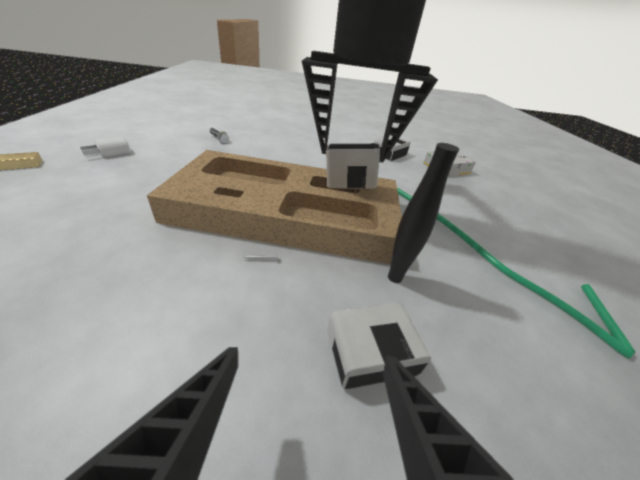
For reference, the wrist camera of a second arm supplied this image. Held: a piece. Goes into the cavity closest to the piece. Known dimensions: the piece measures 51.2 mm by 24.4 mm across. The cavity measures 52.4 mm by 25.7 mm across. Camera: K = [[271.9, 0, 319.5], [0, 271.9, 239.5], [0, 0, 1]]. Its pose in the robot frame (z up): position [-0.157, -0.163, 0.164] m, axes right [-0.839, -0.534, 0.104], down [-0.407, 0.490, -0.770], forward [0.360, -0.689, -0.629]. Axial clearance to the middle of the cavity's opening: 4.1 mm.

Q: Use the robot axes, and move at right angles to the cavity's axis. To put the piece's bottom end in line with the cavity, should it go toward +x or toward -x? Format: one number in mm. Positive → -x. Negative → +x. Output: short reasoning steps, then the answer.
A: Move to the right ≈ -17.4 mm, along [-0.91, -0.41, 0.00]
Move further from the camera ≈ 0.0 mm, along [0.41, -0.91, 0.00]
x: -17.4 × -0.91 + 0.0 × 0.41 = 15.8 mm
Answer: -15.8

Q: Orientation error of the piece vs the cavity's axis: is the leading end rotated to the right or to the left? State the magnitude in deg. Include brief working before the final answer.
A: Leading end at [352, 183]
30 mm back along its center line: [352, 155]
If it were straight, that would be at [357, 155]
The difference has a component of 4.6 px to the left
At about 1.02 px/mm, that's 4.6 / 1.02 = 4.5 mm
Its back end leans asin(4.5 / 30) = 9° that way, so its leading end points to the right
Answer: Right, 9°

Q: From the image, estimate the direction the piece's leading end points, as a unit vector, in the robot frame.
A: [-0.15, -0.04, -0.99]

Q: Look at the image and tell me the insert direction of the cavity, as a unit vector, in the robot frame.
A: [0.00, 0.00, -1.00]

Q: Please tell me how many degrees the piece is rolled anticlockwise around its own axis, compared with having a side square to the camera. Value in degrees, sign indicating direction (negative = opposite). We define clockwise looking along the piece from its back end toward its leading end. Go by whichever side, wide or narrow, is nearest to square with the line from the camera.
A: 0

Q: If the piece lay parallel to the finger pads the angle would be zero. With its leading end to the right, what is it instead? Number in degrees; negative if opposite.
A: +9

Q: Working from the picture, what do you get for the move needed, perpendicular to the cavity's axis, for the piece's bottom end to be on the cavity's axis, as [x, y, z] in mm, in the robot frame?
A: [15.9, 7.1, 0.0]
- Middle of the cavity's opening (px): [335, 184]
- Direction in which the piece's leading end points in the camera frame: [0.04, 0.80, 0.60]
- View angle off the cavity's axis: 63°
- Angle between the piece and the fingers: 9°
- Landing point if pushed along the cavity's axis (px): [351, 186]
